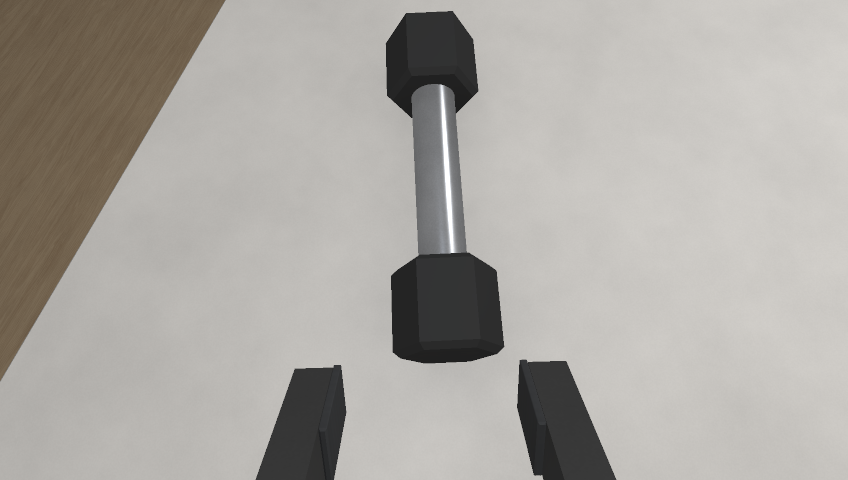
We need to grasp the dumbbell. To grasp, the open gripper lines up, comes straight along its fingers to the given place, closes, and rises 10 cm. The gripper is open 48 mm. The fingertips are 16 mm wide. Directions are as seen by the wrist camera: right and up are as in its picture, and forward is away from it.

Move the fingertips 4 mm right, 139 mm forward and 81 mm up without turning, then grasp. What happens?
It's held firmly, and lifts cleanly.

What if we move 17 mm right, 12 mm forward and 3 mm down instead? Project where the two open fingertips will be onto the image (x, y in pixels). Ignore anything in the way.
[407, 387] and [568, 383]

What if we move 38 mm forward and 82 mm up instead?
[360, 122] and [498, 117]

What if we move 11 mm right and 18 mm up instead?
[385, 323] and [558, 317]

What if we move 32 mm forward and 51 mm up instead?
[358, 209] and [500, 204]

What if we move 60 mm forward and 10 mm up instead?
[367, 320] and [490, 316]

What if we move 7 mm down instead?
[344, 413] and [517, 408]

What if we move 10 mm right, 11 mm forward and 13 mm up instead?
[383, 334] and [545, 329]
